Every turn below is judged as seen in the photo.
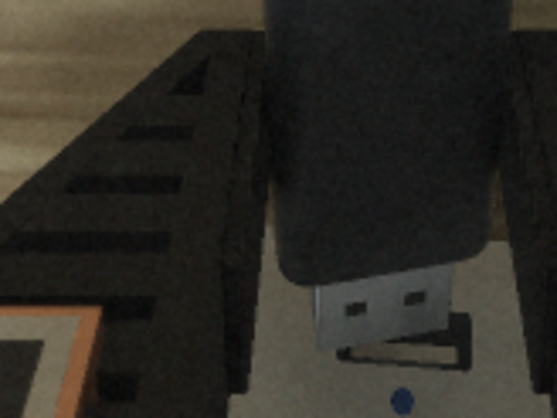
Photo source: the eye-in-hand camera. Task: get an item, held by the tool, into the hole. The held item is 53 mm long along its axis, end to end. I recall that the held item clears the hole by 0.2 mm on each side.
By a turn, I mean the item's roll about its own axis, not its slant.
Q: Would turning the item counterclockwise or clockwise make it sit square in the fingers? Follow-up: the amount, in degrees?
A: 10 deg clockwise
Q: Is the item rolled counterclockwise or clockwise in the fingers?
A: Counterclockwise
